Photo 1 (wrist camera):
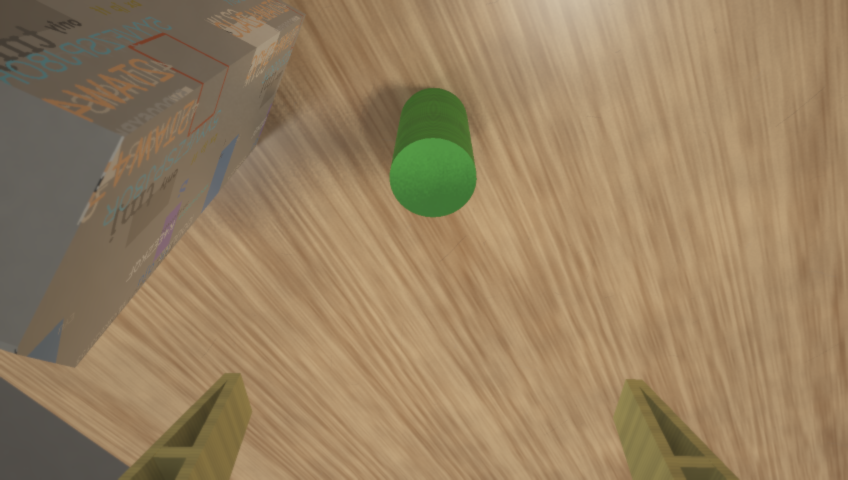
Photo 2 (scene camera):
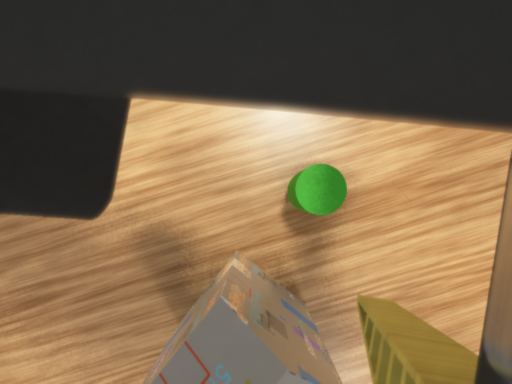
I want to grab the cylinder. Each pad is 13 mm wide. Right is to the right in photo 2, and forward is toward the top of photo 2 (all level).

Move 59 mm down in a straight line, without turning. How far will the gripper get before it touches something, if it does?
All the way
